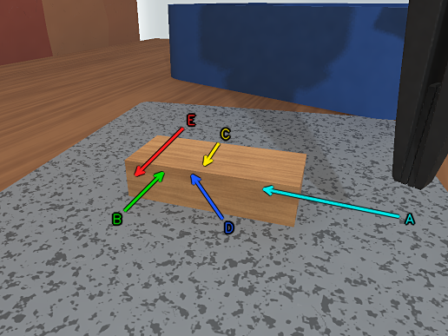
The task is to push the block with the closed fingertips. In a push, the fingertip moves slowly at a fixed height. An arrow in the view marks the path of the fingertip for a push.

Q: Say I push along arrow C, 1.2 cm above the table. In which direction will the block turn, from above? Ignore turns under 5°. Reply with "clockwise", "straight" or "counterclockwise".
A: counterclockwise

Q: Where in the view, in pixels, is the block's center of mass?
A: (216, 175)

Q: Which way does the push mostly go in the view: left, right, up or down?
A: down

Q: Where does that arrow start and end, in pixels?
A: From (218, 143) to (204, 164)
